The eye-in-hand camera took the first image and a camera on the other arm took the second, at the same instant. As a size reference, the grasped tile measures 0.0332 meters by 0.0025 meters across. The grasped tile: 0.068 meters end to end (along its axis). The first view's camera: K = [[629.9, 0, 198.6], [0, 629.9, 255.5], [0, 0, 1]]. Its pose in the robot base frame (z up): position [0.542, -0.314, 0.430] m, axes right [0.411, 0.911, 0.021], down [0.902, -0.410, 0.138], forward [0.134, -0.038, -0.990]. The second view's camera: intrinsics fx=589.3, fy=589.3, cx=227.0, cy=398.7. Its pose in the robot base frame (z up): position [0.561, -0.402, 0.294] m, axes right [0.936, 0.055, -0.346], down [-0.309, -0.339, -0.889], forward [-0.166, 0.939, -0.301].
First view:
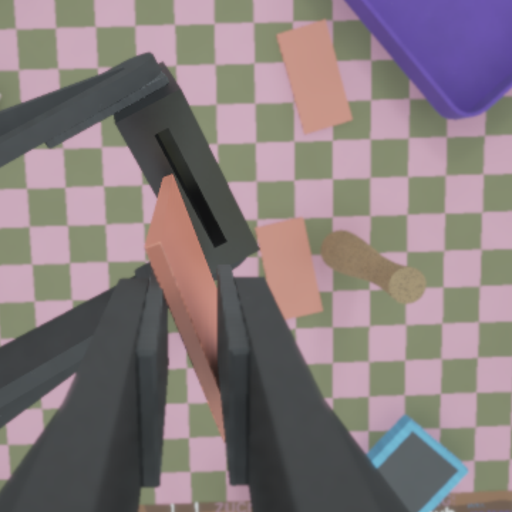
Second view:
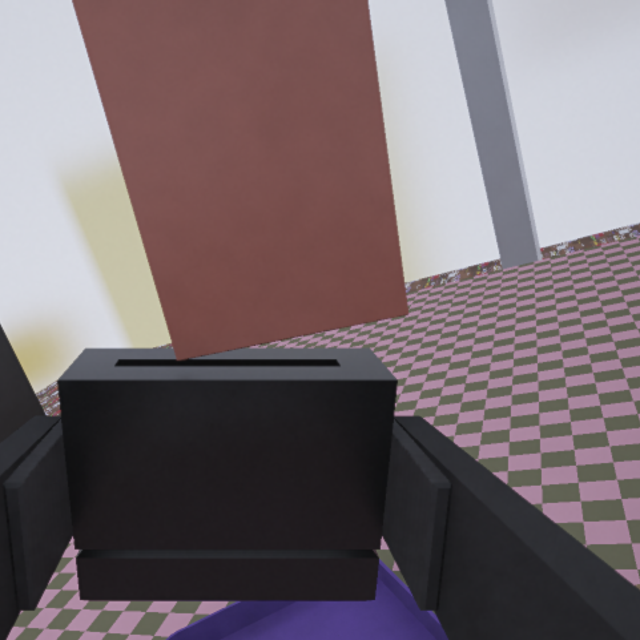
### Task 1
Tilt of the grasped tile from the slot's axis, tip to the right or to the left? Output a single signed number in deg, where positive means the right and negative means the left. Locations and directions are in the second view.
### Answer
14
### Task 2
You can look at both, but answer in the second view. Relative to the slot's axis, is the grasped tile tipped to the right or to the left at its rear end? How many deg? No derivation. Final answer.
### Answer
left, 14°
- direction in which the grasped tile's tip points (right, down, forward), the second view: [0.24, 0.90, 0.37]
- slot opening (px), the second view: [227, 362]
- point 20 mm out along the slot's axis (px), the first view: [206, 222]
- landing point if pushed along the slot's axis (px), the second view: [287, 373]
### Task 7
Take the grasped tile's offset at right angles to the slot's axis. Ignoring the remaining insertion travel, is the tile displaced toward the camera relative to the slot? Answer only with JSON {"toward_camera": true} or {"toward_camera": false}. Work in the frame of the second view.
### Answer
{"toward_camera": true}
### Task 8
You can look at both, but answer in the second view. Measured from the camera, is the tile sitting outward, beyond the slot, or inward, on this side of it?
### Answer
Inward
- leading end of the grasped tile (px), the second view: [288, 336]
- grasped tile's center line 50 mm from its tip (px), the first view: [193, 306]
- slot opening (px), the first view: [192, 191]
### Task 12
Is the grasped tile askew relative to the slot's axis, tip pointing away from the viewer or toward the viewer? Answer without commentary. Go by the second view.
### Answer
away
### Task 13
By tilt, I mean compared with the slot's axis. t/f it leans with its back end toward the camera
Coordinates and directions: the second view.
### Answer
true
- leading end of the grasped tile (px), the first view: [191, 237]
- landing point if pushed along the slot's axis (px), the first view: [188, 228]
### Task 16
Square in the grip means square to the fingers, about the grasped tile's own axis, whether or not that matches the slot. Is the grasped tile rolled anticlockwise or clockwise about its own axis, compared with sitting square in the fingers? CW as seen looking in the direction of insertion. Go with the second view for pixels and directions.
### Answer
anticlockwise
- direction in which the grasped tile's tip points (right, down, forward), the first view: [-0.02, -0.27, 0.96]
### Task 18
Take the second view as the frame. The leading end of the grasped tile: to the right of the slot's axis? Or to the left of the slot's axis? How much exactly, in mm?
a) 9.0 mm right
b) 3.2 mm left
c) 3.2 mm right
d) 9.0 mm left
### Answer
a
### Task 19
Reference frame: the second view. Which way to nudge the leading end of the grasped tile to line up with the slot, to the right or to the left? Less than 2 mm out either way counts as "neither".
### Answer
left
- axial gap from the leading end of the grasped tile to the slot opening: 5.5 mm
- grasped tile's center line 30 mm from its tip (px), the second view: [240, 110]
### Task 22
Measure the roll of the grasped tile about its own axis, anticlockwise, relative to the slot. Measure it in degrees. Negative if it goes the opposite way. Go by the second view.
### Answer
-6
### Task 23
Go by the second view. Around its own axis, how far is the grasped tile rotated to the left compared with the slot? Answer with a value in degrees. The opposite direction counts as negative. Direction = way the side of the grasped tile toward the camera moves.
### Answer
6
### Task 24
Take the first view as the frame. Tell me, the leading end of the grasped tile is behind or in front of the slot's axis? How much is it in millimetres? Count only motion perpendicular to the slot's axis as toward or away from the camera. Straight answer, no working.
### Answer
behind, 9.3 mm
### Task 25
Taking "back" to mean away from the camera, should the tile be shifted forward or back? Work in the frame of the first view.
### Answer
forward
